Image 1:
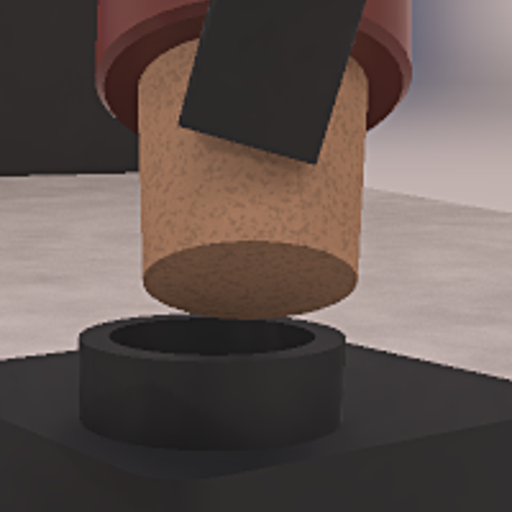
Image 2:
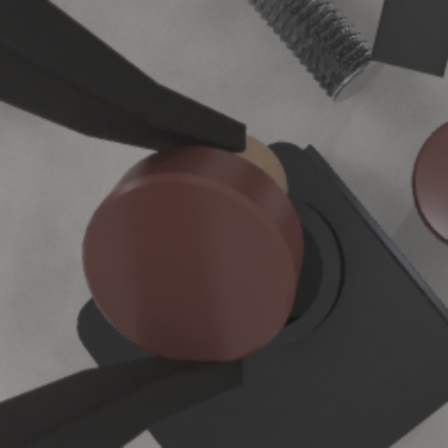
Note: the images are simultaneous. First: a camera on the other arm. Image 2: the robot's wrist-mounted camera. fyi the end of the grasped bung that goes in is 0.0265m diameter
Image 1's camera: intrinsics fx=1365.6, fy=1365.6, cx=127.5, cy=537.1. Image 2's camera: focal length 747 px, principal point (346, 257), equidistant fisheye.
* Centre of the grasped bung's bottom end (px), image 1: (249, 283)
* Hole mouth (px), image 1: (211, 335)
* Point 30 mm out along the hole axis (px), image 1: (214, 91)
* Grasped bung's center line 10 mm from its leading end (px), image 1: (250, 201)
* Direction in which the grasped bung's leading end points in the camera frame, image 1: [-0.03, 0.98, -0.18]
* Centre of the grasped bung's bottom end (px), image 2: (229, 186)
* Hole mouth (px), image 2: (262, 269)
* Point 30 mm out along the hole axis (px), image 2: (227, 272)
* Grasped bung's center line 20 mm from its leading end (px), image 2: (207, 230)
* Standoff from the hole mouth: 9.3 mm
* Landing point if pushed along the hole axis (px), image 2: (239, 189)
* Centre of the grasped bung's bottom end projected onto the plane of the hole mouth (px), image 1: (247, 362)
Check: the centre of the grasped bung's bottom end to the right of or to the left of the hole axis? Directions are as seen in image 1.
Right
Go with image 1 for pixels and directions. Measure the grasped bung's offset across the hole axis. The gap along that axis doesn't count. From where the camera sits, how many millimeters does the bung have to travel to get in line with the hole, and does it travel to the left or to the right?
4.5 mm, to the left
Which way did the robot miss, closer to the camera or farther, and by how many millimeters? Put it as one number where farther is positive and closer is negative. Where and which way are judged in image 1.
-17.7 mm
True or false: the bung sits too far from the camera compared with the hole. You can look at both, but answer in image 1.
False
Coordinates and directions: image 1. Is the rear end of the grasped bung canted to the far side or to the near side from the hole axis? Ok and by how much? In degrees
Far side, 29.4°
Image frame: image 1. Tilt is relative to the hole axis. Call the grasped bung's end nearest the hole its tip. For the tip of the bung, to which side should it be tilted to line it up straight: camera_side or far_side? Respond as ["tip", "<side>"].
["tip", "far_side"]
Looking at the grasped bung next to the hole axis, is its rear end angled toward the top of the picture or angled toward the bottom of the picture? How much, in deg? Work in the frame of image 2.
Down, 29.3°
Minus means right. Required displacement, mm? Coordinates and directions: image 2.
-5.1 mm
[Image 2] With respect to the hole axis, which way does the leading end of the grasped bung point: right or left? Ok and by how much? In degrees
Left, 1.1°
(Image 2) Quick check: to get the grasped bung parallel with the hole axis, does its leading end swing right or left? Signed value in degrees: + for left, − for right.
-1.1
